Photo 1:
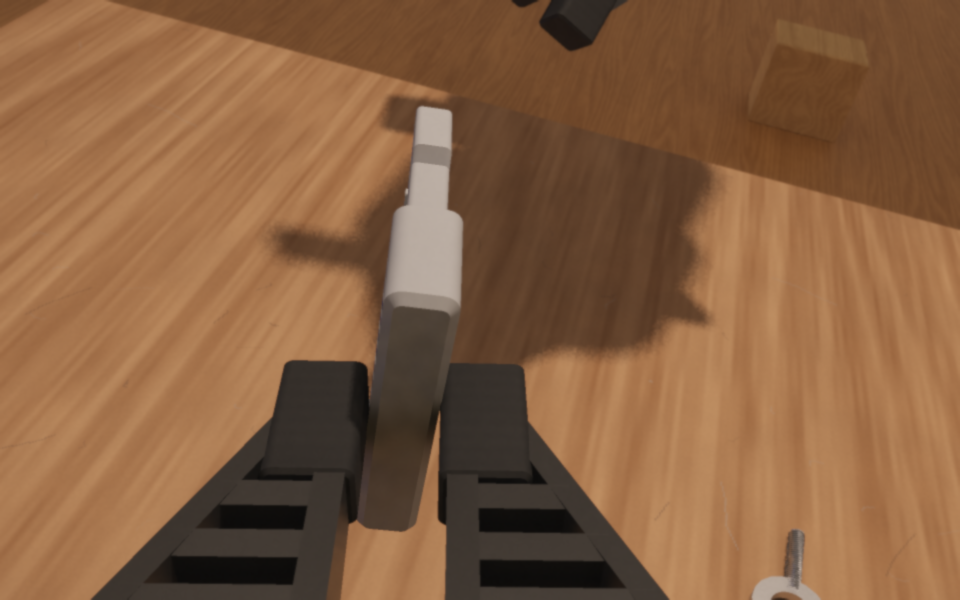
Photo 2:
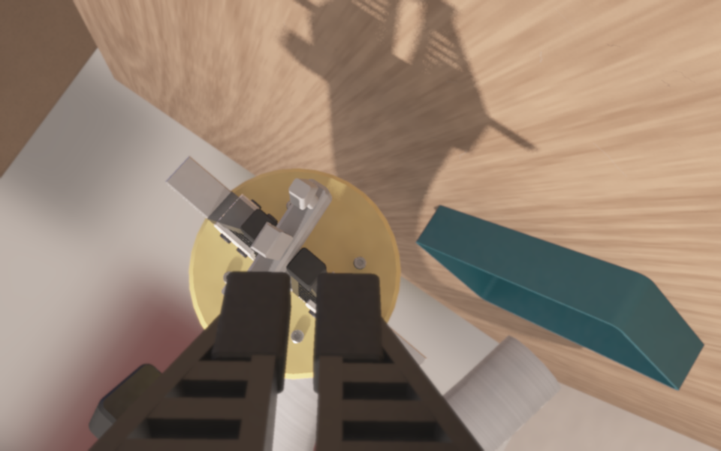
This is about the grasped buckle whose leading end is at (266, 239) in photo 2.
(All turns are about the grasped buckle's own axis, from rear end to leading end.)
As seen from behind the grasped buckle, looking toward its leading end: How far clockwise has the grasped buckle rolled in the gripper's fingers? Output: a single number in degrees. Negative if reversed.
7
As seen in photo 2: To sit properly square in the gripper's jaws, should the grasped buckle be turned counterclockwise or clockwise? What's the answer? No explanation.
Clockwise
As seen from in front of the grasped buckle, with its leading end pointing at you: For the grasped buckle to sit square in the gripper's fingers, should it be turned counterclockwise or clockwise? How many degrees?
7 degrees clockwise
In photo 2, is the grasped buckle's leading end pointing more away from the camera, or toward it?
Toward
